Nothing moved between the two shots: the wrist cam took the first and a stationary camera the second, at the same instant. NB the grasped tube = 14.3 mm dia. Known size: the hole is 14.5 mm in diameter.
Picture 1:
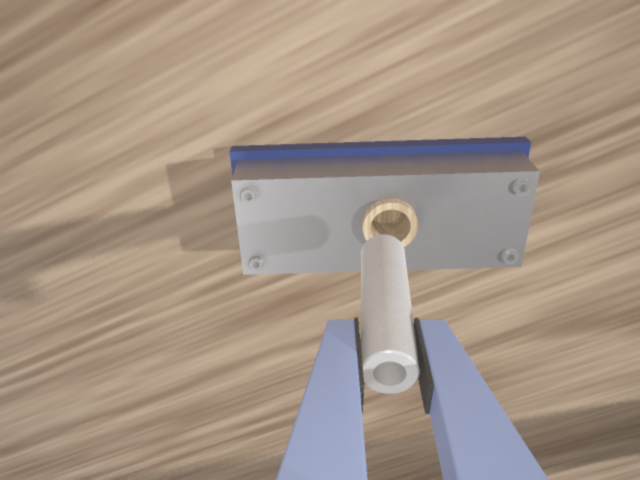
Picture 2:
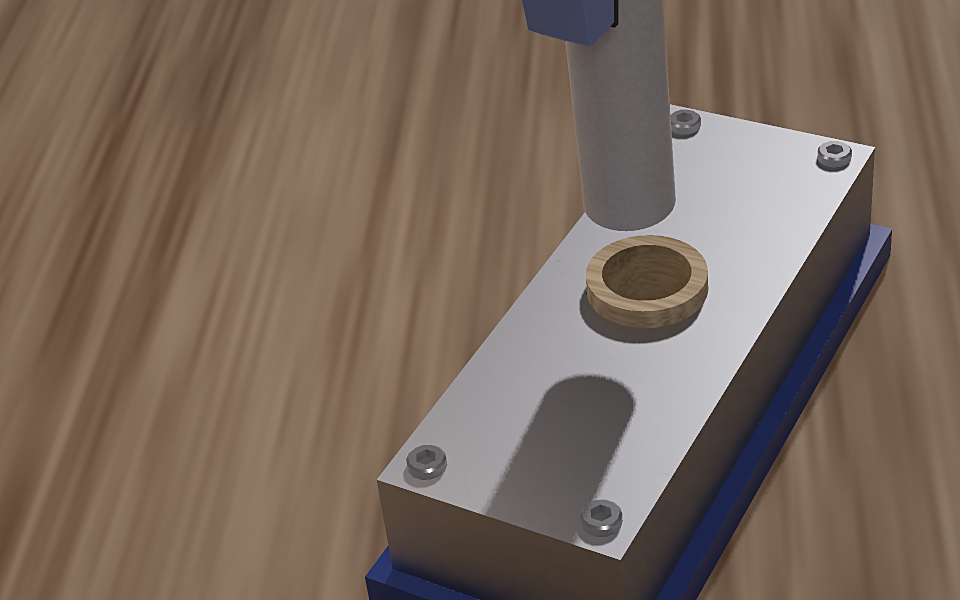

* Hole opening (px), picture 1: [390, 227]
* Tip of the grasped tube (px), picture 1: [382, 253]
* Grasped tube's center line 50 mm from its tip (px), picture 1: [388, 359]
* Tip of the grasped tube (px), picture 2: [629, 200]
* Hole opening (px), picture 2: [646, 272]
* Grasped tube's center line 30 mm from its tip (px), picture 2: [615, 40]
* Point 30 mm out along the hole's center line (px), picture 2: [640, 117]
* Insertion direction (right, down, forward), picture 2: [0.09, 0.77, 0.63]
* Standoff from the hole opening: 17.4 mm
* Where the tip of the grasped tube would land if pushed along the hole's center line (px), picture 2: [633, 288]
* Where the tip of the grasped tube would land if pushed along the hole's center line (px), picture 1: [377, 227]
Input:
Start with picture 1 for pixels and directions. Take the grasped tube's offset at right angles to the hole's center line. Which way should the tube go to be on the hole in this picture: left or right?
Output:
right
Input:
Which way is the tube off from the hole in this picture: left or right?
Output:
left
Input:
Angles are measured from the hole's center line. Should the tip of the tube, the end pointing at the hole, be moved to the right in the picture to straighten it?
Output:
No
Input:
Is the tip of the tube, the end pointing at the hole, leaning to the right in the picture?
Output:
Yes
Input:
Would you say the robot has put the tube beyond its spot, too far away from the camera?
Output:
No
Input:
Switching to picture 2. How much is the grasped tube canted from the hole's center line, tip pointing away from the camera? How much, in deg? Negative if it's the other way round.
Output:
4
